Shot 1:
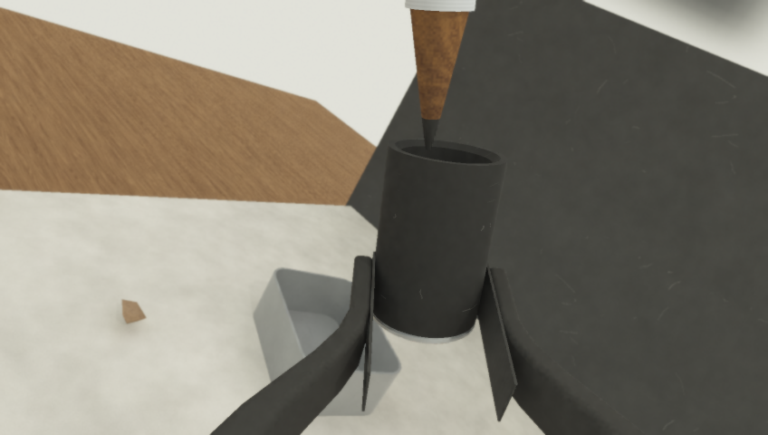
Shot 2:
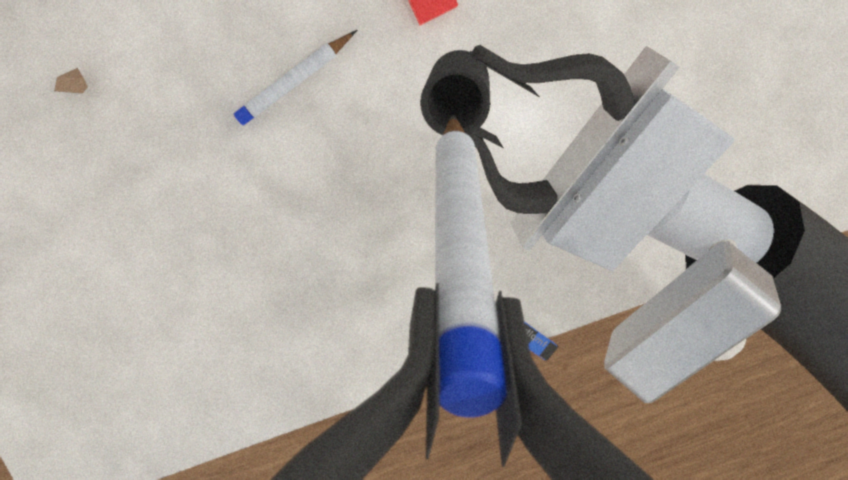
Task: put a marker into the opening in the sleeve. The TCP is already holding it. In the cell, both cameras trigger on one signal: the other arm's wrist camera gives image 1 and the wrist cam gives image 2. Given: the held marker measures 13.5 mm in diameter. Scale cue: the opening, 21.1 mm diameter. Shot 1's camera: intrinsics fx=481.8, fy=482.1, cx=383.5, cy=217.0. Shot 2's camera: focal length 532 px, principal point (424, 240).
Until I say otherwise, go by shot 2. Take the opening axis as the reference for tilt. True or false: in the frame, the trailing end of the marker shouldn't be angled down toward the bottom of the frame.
True
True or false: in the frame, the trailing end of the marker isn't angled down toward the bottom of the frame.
False
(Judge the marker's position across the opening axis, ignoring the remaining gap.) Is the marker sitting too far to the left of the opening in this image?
Yes
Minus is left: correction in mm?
1 mm
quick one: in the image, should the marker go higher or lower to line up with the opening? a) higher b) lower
a
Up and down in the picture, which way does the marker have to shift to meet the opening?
Up
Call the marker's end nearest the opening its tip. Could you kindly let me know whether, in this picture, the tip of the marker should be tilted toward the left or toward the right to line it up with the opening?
The tip should be tilted toward the right.
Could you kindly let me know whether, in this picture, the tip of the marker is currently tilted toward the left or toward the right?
The tip is tilted toward the left.
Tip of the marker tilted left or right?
Left
